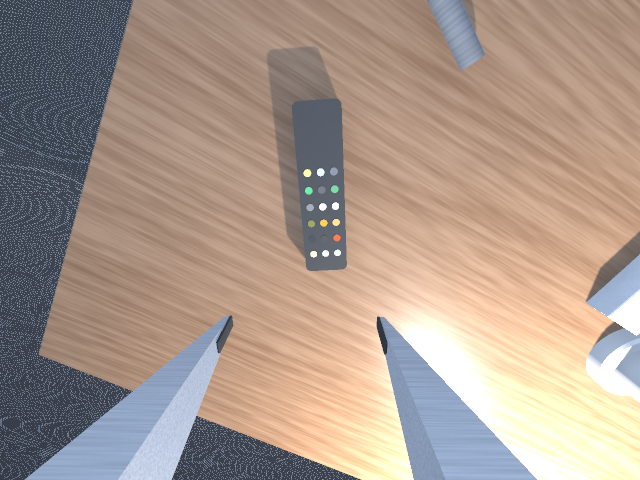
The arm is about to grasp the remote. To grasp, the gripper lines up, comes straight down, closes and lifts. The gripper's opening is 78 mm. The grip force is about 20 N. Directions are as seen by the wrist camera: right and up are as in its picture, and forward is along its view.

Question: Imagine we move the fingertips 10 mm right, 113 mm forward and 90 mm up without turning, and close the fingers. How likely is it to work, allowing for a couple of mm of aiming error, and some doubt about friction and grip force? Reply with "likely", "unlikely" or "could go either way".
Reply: likely

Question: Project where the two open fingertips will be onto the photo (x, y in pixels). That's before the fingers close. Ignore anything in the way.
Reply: (280, 190) and (363, 190)
